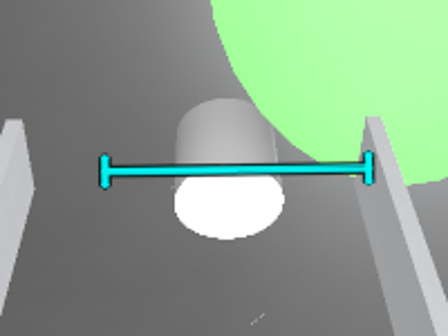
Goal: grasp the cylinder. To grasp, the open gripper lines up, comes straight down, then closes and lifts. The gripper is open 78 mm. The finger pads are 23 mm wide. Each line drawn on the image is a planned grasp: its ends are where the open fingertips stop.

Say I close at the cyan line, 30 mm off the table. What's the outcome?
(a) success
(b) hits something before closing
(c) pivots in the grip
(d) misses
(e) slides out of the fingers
d
